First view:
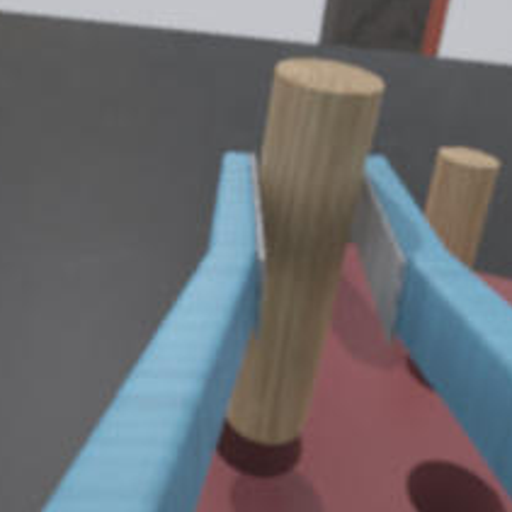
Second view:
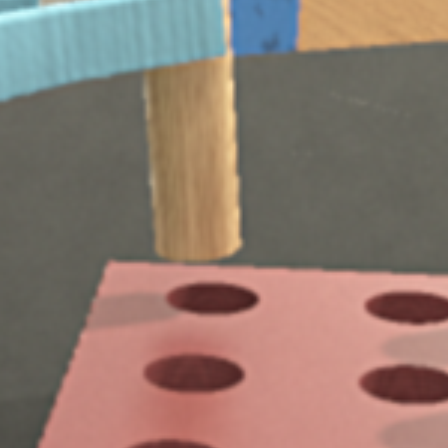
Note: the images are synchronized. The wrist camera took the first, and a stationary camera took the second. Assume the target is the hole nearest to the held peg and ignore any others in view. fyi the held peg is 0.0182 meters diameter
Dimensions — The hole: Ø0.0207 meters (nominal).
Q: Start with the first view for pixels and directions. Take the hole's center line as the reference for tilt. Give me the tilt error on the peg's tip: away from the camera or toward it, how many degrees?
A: Away from the camera, 5.1°
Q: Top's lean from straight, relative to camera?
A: 5.1° toward the camera.
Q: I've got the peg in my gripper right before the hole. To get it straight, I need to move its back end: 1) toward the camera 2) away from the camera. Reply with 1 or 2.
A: 2
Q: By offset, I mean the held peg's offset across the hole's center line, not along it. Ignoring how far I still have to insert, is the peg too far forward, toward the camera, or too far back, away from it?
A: It's too far forward.
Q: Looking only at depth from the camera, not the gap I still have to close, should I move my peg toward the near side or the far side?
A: Toward the far side.
